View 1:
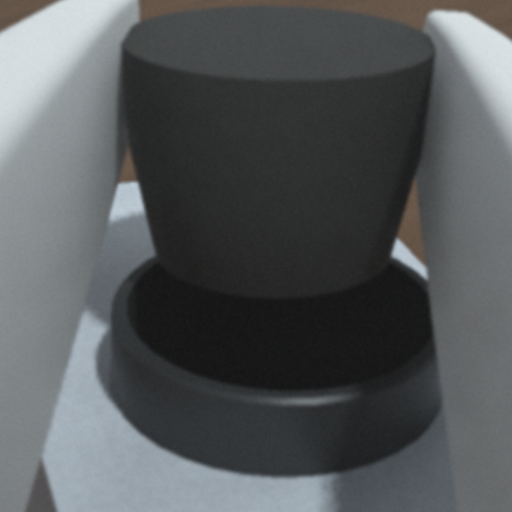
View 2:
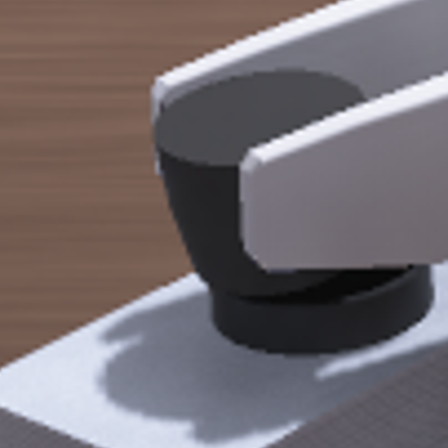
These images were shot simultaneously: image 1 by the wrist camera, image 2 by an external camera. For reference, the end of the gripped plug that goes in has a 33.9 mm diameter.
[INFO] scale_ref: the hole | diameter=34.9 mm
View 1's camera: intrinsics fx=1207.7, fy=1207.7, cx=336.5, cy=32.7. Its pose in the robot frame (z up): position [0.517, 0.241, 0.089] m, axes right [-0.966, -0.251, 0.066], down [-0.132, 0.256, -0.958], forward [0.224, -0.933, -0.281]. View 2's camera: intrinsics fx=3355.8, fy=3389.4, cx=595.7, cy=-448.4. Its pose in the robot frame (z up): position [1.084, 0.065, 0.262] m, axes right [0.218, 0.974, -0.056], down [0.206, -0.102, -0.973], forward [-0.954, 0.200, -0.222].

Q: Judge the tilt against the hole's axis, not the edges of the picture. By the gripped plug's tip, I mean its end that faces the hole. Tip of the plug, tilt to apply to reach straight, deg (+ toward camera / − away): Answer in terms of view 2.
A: 3°
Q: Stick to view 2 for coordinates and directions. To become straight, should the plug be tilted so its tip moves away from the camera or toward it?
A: It should be tilted so its tip moves toward the camera.
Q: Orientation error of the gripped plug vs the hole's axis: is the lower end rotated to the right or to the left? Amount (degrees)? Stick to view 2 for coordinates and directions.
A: right, 2°
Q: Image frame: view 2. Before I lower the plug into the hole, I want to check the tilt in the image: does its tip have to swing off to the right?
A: No
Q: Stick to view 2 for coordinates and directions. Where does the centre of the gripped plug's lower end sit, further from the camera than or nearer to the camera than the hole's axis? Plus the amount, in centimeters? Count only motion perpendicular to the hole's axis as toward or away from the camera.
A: nearer, 0.4 cm
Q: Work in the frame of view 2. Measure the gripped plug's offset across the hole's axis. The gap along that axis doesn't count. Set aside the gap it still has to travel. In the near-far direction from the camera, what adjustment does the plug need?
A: Move it farther from the camera.
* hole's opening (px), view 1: (282, 303)
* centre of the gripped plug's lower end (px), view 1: (273, 245)
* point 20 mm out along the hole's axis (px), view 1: (292, 139)
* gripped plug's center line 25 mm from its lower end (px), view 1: (279, 42)
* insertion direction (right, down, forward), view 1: [-0.07, 0.96, 0.28]
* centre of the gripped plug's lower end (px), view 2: (277, 254)
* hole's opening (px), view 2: (319, 256)
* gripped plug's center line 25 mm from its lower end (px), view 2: (259, 118)
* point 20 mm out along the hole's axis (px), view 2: (310, 146)
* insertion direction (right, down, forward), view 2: [0.06, 0.97, 0.22]
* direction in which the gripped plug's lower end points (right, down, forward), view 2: [0.09, 0.96, 0.27]
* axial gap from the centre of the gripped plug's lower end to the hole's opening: 0.3 cm
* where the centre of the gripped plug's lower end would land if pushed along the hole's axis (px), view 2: (278, 271)
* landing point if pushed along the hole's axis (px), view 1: (272, 269)
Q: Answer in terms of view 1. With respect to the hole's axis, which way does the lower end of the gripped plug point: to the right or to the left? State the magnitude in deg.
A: right, 2°
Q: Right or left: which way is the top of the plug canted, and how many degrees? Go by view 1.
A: Left, 2 degrees
